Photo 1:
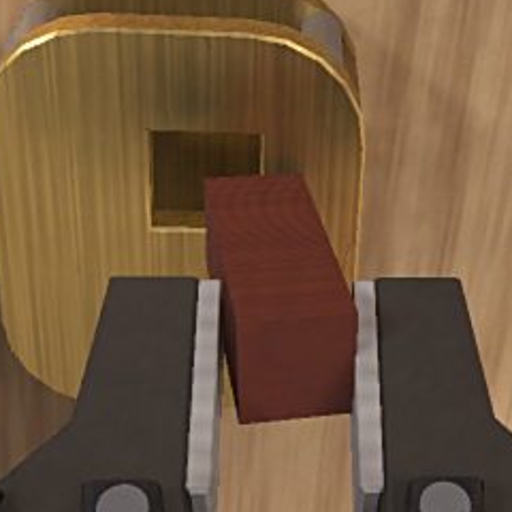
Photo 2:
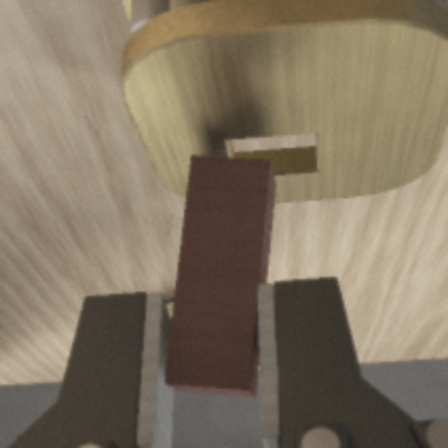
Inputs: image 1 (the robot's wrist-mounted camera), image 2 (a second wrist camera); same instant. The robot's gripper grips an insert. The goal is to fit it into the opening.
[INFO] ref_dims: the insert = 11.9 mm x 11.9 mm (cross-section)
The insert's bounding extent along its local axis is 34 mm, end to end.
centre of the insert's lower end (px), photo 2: [235, 170]
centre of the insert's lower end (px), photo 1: [253, 219]
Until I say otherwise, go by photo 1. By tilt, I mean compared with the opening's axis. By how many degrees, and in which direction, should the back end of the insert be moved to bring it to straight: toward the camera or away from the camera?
6°, away from the camera
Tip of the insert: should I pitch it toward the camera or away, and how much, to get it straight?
Toward, 6°
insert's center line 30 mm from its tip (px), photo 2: [214, 365]
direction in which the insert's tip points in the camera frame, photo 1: [-0.22, -0.44, 0.87]
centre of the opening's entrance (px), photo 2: [274, 157]
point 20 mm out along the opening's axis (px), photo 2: [283, 277]
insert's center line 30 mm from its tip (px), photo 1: [292, 349]
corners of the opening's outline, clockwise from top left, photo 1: [147, 132], [261, 136], [259, 231], [150, 228]
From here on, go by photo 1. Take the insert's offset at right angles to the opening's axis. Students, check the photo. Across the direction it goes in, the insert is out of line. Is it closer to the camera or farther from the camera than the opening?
Farther
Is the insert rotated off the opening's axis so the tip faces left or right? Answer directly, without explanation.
left
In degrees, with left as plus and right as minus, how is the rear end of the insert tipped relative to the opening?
-9°
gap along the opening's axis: 3 mm
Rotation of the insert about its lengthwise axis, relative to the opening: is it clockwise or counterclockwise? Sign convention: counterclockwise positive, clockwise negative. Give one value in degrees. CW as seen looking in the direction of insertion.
1
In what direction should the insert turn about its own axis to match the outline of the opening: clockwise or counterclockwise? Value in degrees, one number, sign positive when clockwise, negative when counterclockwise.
1
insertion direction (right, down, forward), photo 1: [-0.06, -0.52, 0.85]
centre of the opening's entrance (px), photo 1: [204, 183]
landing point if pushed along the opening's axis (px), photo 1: [254, 206]
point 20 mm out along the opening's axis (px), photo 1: [193, 274]
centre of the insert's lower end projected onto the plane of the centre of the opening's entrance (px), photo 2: [234, 151]
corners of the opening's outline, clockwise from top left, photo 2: [227, 141], [317, 134], [317, 171], [235, 177]
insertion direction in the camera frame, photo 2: [-0.07, -0.94, 0.34]
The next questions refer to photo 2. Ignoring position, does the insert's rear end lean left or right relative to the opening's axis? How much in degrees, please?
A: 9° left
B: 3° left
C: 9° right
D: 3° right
A
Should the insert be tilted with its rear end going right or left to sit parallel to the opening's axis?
right
